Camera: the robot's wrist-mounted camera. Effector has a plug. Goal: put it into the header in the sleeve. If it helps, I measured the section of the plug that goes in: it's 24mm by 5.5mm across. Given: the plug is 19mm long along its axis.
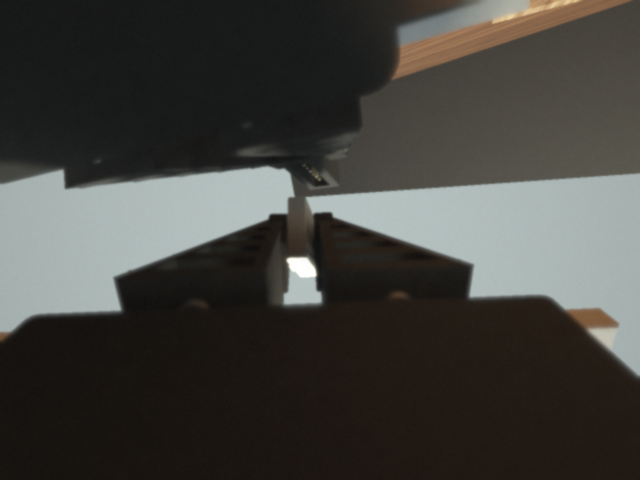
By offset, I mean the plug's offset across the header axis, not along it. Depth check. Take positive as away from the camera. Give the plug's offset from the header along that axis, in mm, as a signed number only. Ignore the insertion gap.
+4
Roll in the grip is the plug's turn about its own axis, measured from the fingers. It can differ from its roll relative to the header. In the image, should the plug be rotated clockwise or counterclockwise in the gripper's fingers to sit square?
clockwise
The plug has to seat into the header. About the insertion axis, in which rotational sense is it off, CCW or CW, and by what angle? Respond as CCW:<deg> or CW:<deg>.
CW:11.2
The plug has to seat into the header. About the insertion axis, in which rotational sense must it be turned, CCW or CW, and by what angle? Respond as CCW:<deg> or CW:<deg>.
CCW:11.2
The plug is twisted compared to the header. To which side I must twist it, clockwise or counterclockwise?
Counterclockwise
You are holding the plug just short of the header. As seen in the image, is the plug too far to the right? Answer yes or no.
No
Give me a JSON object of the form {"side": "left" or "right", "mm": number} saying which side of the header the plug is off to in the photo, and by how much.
{"side": "left", "mm": 3}
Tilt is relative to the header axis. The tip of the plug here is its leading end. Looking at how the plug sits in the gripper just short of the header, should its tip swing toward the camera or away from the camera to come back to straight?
Its tip should swing 7.3° toward the camera.
